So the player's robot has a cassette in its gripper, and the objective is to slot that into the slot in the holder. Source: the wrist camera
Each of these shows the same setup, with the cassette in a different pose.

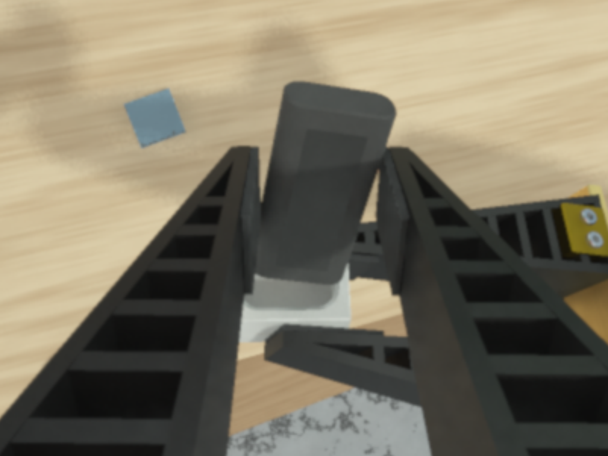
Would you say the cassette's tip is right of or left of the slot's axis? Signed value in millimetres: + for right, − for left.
+2.2

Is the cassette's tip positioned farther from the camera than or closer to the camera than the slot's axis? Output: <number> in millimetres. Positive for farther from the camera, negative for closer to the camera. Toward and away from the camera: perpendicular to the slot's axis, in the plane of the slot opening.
+0.9

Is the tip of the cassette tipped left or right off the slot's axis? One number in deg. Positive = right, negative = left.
-11

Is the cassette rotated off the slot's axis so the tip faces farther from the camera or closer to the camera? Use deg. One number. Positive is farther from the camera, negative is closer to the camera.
-26

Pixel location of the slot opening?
(288, 283)

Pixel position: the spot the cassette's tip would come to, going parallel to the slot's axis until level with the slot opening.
(296, 280)

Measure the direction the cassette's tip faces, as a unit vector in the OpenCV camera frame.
[-0.18, 0.79, 0.59]

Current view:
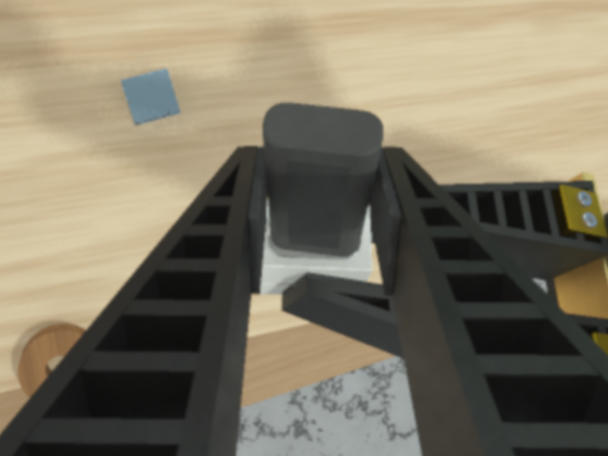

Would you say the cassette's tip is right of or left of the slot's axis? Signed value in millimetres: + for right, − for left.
+0.8

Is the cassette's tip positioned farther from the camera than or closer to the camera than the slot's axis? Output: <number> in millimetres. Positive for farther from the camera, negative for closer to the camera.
-3.0

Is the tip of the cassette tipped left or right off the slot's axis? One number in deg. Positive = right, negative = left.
+5

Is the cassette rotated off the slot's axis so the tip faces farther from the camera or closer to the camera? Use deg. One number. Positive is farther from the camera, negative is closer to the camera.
0

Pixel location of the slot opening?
(312, 234)

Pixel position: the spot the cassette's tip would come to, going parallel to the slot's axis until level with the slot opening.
(312, 244)

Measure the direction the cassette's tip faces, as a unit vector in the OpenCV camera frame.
[0.00, 0.50, 0.87]

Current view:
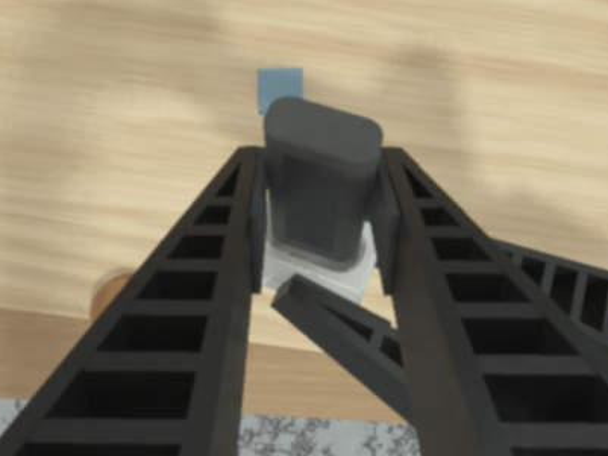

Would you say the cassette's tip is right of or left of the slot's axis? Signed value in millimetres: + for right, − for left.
-0.1

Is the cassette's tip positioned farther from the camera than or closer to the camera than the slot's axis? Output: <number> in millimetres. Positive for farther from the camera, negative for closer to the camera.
-0.1

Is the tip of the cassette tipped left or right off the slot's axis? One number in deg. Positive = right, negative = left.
0

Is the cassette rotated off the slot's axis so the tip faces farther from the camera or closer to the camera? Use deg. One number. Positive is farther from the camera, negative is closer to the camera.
0

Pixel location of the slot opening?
(315, 237)

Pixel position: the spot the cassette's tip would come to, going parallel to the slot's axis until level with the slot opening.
(315, 238)

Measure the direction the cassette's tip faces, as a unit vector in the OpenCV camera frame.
[0.00, 0.50, 0.87]

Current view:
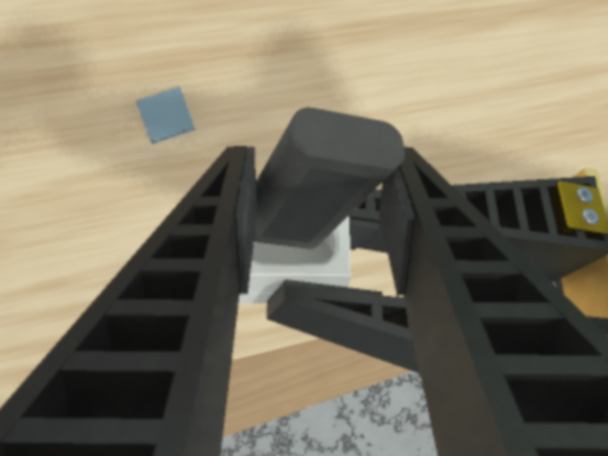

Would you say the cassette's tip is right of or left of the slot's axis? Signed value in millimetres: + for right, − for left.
-2.6

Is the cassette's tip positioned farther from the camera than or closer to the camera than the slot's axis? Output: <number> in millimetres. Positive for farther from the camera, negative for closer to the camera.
+0.4

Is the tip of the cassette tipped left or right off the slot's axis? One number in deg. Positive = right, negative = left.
-17

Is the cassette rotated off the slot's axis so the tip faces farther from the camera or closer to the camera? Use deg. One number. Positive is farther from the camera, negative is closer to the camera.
+4

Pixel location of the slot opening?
(290, 241)

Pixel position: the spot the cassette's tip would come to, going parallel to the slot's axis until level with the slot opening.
(280, 240)

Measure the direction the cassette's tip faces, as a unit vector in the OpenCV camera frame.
[-0.29, 0.41, 0.86]

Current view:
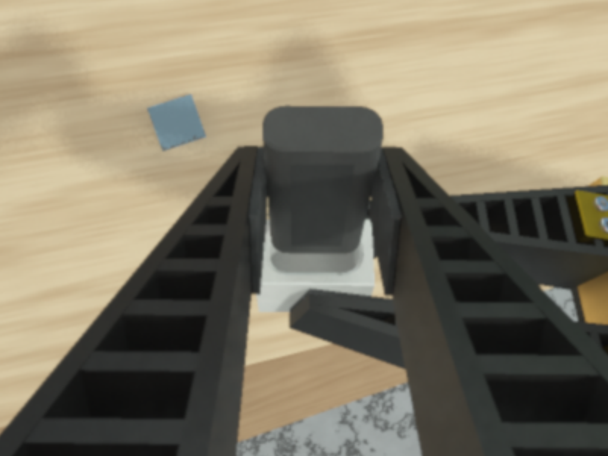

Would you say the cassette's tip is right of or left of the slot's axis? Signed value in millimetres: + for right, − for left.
0.0

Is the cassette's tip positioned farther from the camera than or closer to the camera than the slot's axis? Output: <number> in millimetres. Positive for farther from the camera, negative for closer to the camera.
0.0

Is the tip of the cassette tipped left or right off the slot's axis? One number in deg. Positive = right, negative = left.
0

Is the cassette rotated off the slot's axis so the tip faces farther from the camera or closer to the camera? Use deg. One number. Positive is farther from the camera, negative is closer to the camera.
0

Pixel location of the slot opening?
(314, 250)

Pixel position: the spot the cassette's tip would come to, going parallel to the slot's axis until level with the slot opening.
(314, 250)

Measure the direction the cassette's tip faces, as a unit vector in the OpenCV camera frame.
[0.00, 0.50, 0.87]

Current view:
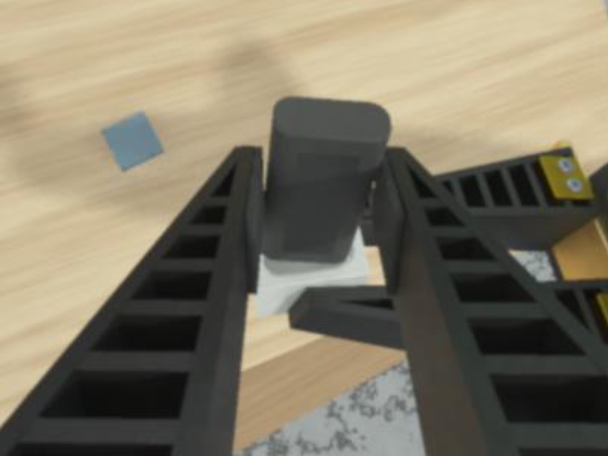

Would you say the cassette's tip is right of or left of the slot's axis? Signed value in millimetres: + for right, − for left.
-0.5

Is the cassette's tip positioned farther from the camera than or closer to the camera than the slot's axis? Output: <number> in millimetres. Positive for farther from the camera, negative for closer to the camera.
-4.2

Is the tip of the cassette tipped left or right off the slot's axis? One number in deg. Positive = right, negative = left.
-6

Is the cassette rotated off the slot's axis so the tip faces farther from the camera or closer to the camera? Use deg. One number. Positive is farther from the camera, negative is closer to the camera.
-7

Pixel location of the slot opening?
(305, 249)

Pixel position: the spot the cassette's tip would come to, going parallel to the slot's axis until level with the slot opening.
(303, 263)

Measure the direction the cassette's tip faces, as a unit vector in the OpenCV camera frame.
[-0.10, 0.59, 0.80]

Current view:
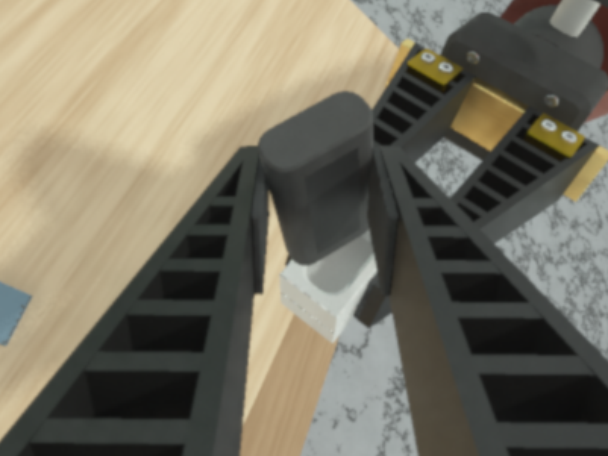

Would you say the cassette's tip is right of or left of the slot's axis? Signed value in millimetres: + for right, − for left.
-4.9

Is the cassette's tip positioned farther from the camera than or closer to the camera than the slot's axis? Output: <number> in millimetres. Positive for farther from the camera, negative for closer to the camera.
+0.1

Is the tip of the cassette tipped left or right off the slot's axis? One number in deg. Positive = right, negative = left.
+5

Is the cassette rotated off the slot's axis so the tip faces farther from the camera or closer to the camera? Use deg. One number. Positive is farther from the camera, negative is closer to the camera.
+2

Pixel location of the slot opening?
(344, 252)

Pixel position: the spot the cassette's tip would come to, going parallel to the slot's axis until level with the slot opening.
(326, 249)

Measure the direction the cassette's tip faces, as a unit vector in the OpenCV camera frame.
[0.10, 0.48, 0.87]
